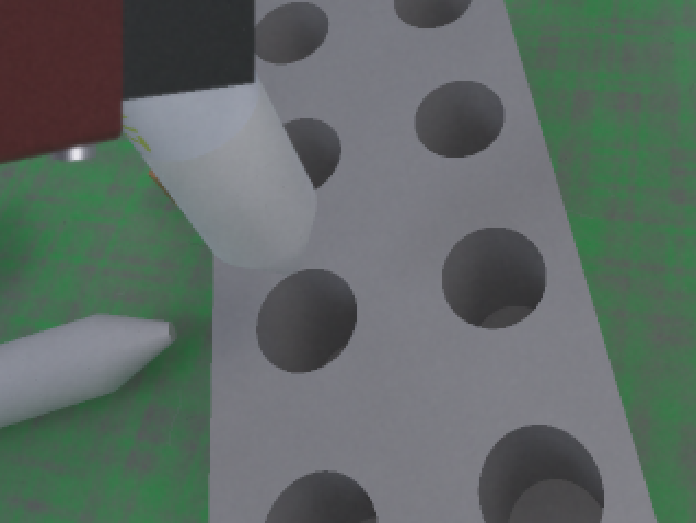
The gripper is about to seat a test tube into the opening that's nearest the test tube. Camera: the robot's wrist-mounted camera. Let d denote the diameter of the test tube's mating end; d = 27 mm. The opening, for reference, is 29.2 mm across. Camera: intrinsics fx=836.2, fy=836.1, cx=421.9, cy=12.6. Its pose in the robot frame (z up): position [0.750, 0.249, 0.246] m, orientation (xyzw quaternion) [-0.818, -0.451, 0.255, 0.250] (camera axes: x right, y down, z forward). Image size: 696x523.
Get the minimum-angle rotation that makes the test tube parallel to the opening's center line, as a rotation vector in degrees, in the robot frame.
[2, 2, 0]

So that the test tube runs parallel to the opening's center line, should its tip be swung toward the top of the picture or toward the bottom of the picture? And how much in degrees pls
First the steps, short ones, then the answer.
Tip at (290, 262)
50 mm back along its center line: (222, 150)
If it were straight, that would be at (216, 162)
The difference has a component of 11.8 px toward the top of the picture
At about 4.22 px/mm, that's 11.8 / 4.22 = 2.8 mm
Its top leans asin(2.8 / 50) = 3° that way, so its tip points toward the bottom of the picture
Answer: up, 3 degrees

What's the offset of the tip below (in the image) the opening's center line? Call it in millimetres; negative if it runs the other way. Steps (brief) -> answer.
Tip at (290, 262), opening at (306, 318)
Gap along the axis ≈ 30.7 mm
Pushed straight in, it lands at (324, 307)
Its miss has a component of 9.8 px toward the top of the picture
Scale that way ≈ 3.56 px/mm
Offset = 9.8 / 3.56 = 2.8 mm
Answer: -2.8

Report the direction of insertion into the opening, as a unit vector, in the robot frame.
[0.00, 0.00, -1.00]

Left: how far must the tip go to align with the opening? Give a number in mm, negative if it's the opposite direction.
4.9

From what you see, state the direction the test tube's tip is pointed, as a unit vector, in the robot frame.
[0.04, -0.04, -1.00]
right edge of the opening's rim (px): (357, 315)
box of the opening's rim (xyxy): [256, 268, 357, 372]
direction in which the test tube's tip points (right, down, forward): [0.18, 0.68, 0.71]
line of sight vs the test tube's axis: 33 degrees
